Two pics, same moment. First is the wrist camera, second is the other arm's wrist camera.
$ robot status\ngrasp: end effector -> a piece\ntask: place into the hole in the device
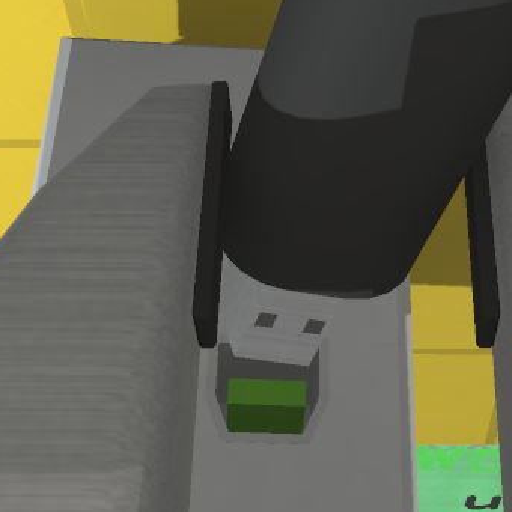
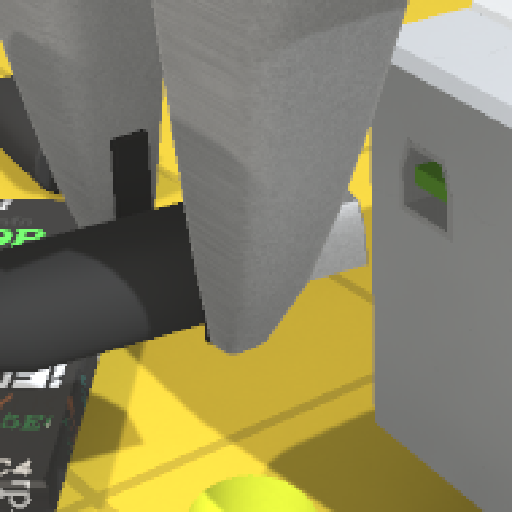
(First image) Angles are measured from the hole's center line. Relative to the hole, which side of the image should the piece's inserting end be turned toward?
Right
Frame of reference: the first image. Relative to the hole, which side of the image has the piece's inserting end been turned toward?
Left
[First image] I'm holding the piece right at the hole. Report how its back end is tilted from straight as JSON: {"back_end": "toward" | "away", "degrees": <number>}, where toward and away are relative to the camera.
{"back_end": "away", "degrees": 5}
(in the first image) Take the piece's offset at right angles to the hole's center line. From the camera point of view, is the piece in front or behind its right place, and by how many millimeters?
Behind, 1 mm
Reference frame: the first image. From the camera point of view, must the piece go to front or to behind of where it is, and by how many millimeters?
To front, 1 mm
